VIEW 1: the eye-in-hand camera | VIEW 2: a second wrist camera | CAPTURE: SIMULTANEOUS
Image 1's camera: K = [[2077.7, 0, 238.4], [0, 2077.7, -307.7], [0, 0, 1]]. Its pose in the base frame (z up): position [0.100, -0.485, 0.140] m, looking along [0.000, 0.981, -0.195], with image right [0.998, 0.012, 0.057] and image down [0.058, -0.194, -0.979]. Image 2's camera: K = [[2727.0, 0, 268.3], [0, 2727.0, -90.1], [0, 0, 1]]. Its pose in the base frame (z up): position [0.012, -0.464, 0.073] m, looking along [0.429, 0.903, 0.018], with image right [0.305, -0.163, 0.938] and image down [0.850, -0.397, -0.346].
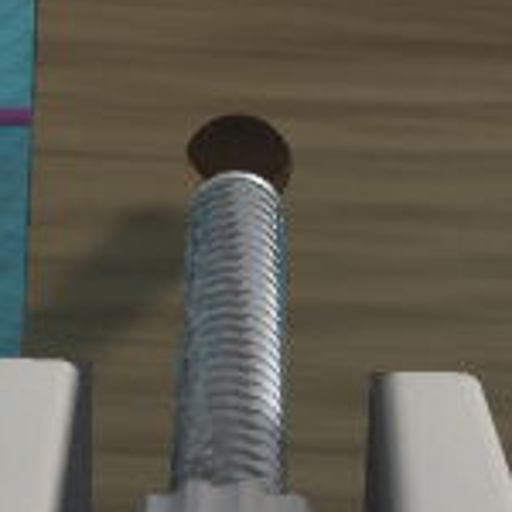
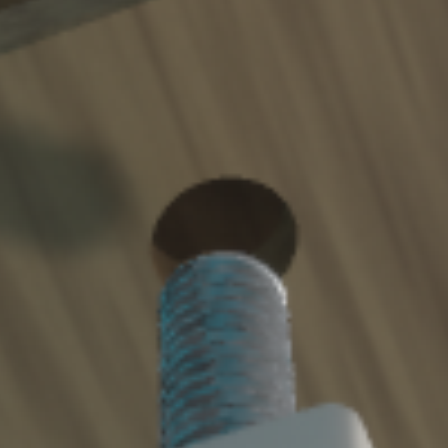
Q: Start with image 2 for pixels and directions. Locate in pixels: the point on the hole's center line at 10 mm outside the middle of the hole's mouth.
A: [249, 328]
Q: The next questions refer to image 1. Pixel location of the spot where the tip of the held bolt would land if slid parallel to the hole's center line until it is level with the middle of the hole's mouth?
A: [236, 177]
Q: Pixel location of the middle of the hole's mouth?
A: [237, 165]
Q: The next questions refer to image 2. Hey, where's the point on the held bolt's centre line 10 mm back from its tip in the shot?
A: [226, 402]
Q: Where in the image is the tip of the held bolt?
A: [222, 302]
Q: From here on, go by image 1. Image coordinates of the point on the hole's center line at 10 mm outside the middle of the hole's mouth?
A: [236, 216]
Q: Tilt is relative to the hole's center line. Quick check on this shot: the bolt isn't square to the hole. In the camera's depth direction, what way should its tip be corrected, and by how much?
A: Away from the camera, 8°
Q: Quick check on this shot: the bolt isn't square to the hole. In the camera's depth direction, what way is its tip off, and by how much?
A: Toward the camera, 8°
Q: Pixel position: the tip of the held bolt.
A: [235, 209]
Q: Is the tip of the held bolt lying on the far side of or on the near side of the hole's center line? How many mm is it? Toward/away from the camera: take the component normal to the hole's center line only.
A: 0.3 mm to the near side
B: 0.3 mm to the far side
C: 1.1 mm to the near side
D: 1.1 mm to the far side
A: D
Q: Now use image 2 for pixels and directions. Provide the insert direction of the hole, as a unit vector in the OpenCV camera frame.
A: [-0.16, -0.40, 0.90]
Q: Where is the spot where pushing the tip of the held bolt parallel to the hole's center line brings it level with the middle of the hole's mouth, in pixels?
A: [207, 249]
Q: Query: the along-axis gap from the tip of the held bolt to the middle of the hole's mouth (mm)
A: 6.3 mm
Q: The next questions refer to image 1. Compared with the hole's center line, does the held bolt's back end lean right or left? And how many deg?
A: 0°
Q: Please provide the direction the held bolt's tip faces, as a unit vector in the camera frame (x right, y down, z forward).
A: [0.02, -0.32, 0.95]
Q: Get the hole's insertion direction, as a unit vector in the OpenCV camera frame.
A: [0.01, -0.19, 0.98]
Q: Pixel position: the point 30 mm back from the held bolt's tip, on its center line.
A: [228, 450]
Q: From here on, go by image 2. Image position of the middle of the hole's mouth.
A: [224, 242]
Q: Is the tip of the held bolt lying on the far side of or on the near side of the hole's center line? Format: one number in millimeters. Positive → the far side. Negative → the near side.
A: 0.1
